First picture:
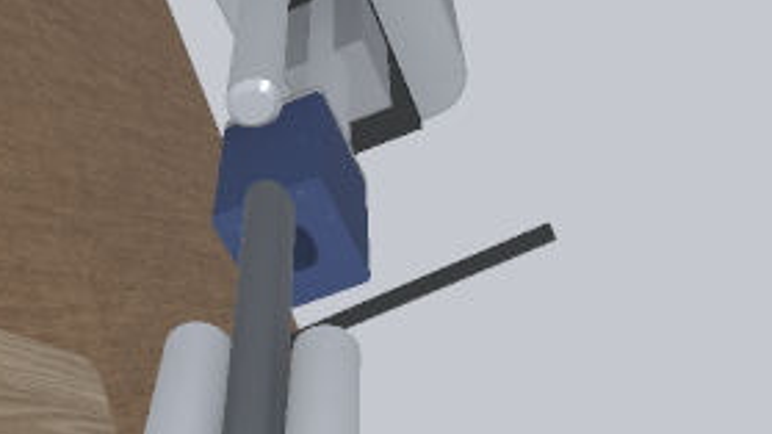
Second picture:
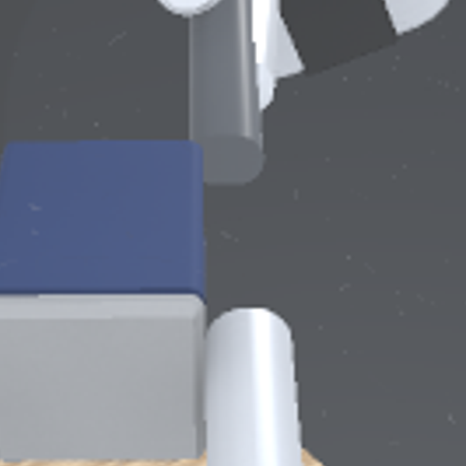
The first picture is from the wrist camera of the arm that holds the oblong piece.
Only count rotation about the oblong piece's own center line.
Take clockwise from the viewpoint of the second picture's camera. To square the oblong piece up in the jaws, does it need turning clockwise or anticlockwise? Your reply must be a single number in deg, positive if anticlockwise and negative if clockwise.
24.1
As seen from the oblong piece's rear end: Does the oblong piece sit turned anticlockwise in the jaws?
yes
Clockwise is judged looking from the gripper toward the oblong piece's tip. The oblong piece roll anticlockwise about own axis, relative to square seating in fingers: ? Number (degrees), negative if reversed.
24.1
